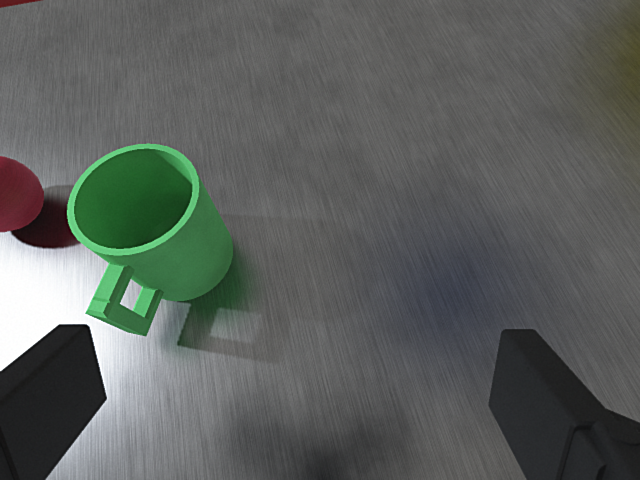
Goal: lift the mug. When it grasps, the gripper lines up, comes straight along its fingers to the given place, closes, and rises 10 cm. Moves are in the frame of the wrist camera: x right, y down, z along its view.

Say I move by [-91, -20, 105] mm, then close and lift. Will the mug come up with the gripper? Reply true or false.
true

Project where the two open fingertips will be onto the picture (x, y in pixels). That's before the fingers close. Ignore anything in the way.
[44, 264] and [236, 266]

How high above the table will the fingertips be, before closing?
57 mm
